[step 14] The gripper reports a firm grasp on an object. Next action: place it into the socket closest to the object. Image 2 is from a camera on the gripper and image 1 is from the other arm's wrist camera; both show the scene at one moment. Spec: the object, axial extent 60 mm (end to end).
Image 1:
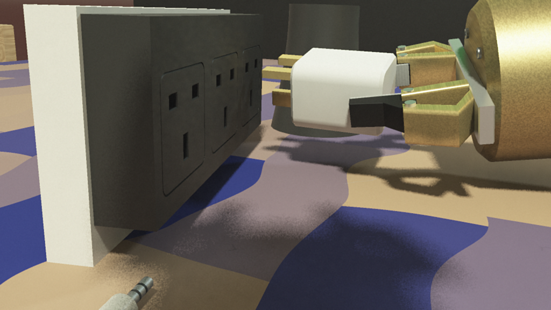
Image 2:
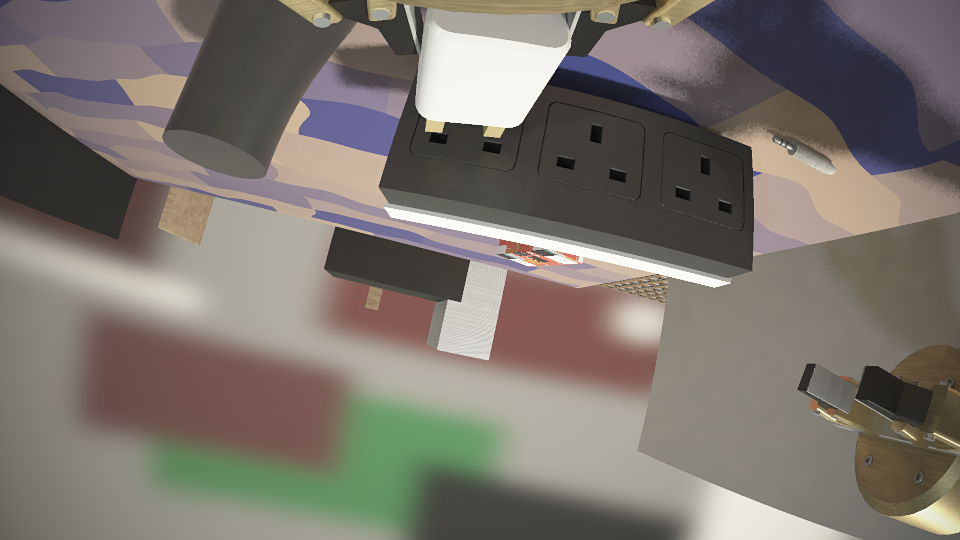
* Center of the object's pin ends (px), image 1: (272, 83)
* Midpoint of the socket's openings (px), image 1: (251, 84)
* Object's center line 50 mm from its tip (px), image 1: (367, 92)
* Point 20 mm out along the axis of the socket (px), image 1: (289, 86)
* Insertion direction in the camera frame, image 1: [-0.99, -0.07, 0.15]
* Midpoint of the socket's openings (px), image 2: (470, 122)
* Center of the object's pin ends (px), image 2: (463, 109)
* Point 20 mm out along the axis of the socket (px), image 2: (468, 95)
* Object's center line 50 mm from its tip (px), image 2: (493, 23)
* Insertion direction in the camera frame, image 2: [0.00, 0.16, 0.99]
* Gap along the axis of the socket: 10.8 mm
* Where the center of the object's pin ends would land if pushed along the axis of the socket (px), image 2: (464, 123)
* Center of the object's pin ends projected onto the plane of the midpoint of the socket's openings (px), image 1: (252, 82)
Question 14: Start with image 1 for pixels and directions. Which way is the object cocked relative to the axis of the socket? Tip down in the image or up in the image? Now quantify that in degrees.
Up, 2 deg
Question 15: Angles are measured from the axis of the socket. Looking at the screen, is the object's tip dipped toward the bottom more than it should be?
No
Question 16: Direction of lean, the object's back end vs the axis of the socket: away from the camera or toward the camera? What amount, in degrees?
Toward, 12 deg
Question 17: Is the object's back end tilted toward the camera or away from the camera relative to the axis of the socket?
Toward
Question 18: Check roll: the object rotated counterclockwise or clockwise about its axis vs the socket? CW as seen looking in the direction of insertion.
Counterclockwise
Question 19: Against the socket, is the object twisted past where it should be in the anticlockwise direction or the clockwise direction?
anticlockwise
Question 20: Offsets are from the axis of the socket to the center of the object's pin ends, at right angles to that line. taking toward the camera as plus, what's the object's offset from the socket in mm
-2.2 mm
